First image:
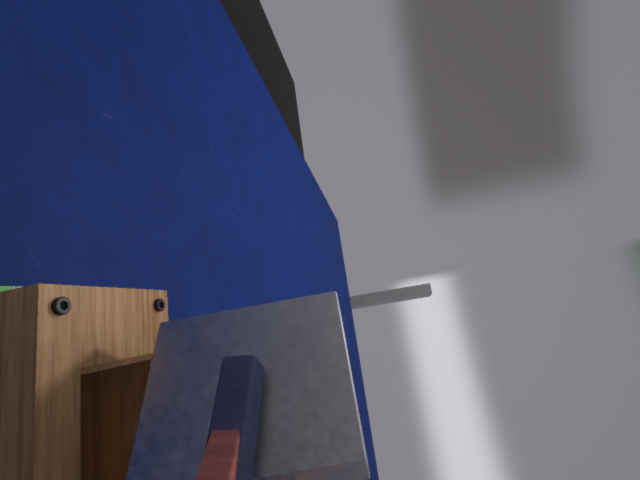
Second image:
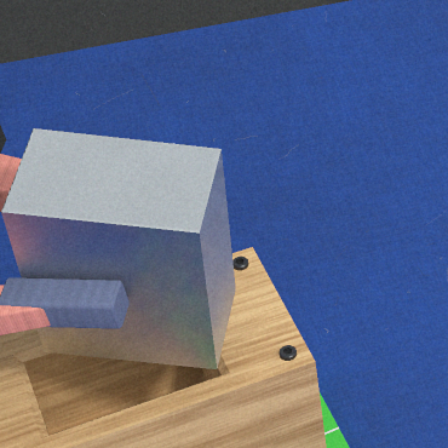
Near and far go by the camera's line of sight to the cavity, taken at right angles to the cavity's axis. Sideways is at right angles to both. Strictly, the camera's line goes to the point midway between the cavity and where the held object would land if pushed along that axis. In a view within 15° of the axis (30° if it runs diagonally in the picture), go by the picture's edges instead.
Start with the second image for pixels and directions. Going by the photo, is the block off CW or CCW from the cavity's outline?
It's off 30° CW.
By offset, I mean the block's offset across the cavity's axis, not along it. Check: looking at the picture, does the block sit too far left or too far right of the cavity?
Too far right
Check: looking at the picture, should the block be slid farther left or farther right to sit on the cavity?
Farther left
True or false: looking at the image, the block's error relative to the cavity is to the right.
True
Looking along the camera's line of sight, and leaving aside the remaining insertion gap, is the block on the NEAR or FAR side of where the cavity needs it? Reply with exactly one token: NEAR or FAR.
FAR
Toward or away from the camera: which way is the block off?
Away from the camera
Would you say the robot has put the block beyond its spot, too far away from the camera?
Yes
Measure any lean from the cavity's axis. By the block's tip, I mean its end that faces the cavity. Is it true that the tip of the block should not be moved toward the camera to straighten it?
No
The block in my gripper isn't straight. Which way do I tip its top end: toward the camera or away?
Away from the camera.
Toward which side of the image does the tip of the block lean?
Left
